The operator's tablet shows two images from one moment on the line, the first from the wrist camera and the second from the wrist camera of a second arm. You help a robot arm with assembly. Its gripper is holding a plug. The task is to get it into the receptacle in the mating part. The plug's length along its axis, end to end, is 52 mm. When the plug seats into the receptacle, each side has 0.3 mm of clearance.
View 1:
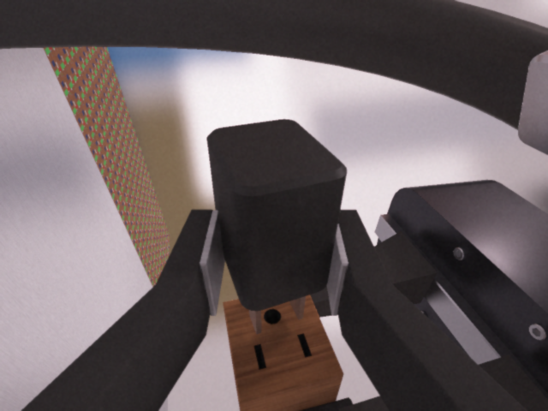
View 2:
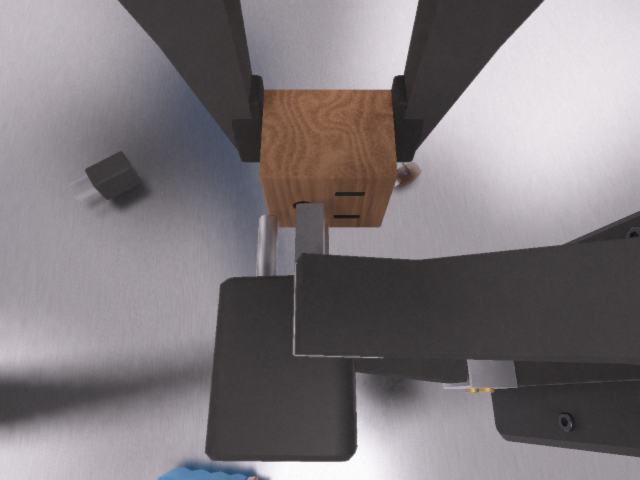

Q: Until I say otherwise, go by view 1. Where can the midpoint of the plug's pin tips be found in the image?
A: [270, 303]

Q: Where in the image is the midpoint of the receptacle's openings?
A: [277, 333]

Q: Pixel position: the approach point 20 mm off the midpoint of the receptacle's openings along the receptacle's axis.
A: [278, 289]

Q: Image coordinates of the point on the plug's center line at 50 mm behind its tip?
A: [271, 156]

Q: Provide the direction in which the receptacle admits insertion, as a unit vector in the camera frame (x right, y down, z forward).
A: [-0.01, 0.80, 0.60]

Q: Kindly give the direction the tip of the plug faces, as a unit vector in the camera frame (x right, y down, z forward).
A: [-0.01, 0.80, 0.60]

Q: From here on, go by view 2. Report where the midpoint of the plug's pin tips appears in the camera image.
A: [292, 216]

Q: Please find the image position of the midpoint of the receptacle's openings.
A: [327, 205]

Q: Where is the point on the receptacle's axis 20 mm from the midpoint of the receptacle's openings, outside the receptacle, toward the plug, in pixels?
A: [327, 284]

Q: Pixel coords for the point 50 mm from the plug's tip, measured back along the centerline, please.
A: [286, 443]

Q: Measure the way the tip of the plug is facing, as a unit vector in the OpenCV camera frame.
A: [0.00, -0.93, 0.37]

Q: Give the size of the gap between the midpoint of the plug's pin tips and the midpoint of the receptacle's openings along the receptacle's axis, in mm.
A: 2.8 mm

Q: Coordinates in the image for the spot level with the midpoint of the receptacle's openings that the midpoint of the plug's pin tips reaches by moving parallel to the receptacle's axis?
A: [293, 206]

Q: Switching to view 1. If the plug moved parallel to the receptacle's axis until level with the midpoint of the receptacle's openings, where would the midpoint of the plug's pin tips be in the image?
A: [270, 309]

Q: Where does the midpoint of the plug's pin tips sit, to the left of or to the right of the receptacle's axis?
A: left

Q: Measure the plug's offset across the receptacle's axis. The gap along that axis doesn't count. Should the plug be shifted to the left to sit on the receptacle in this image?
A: No

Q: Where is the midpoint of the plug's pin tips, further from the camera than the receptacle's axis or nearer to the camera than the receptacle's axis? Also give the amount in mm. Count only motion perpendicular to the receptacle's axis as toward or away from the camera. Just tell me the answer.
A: further, 8.1 mm

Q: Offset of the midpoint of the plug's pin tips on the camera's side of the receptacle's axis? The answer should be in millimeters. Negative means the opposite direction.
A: -8.1

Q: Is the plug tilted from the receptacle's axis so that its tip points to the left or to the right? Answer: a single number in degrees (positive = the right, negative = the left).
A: 0

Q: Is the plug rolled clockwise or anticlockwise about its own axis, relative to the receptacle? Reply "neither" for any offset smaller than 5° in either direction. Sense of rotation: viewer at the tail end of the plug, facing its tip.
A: anticlockwise

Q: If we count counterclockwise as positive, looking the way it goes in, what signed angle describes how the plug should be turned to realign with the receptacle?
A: -6°

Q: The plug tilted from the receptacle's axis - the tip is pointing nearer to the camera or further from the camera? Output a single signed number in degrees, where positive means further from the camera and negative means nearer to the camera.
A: 0
